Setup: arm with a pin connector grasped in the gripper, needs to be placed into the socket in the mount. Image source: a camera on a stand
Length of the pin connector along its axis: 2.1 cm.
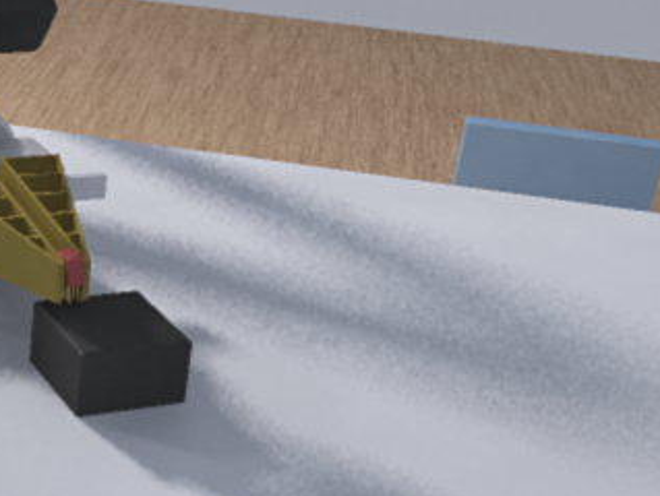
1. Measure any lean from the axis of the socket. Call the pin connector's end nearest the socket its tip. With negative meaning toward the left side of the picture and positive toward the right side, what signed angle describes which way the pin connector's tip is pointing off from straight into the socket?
+6°
